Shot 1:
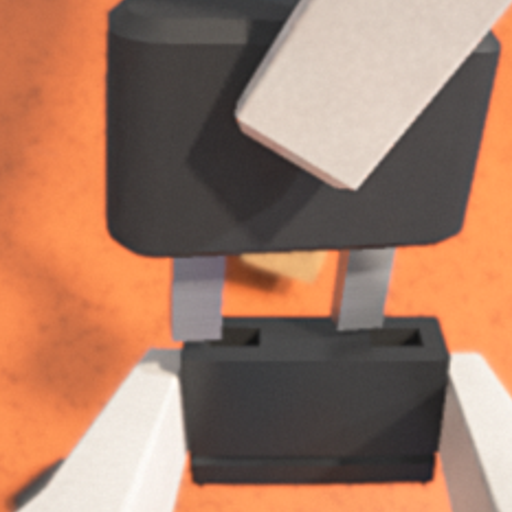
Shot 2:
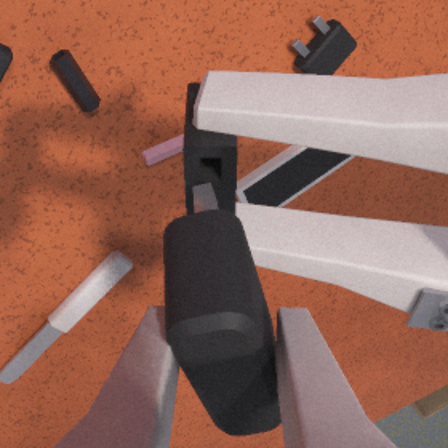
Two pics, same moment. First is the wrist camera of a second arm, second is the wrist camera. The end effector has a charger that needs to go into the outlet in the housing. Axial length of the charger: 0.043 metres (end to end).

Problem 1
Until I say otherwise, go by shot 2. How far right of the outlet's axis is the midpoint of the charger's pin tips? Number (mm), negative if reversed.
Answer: 1.5
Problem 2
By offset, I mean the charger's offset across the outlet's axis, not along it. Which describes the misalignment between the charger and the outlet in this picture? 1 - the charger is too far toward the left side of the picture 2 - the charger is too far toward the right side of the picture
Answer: 2
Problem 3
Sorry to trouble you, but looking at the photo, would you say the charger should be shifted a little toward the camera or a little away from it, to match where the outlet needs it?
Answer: toward
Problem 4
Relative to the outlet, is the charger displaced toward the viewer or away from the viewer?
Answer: Away from the viewer
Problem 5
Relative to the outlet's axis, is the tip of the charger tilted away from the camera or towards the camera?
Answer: away
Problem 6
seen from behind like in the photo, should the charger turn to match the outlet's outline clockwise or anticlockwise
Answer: clockwise
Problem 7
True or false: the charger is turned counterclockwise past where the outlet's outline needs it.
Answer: True
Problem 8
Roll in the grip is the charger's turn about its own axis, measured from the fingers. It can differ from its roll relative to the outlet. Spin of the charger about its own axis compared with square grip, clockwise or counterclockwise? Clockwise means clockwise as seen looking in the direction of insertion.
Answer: counterclockwise
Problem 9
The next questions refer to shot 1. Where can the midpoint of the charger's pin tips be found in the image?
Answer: (276, 328)
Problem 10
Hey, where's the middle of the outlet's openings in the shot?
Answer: (315, 337)
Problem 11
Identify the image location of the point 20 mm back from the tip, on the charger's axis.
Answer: (290, 195)
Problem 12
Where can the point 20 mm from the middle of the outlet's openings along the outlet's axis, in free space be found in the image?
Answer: (319, 202)
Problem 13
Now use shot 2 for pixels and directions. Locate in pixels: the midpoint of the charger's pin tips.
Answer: (217, 227)
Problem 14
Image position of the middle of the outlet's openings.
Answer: (210, 204)
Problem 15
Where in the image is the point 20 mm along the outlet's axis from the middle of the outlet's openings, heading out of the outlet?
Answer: (210, 275)
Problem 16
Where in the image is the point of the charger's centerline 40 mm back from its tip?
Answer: (232, 375)
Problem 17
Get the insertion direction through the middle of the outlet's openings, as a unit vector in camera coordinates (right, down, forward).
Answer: [-0.05, -0.76, 0.64]
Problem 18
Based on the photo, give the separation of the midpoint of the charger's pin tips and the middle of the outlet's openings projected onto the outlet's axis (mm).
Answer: 2.3 mm
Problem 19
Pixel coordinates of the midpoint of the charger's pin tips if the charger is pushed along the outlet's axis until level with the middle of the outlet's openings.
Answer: (217, 219)
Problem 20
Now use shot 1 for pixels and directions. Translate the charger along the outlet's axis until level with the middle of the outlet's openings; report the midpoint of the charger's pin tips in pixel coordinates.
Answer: (276, 343)
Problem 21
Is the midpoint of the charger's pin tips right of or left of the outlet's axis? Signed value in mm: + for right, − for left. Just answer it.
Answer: -5.2
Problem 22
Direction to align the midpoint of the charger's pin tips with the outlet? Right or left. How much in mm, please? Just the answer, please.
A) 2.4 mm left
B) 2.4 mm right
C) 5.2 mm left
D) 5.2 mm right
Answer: D
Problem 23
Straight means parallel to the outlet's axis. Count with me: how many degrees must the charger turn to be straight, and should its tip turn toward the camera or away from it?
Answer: 4 degrees, toward the camera.
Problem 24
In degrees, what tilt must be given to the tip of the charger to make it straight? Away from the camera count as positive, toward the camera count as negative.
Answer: -4°
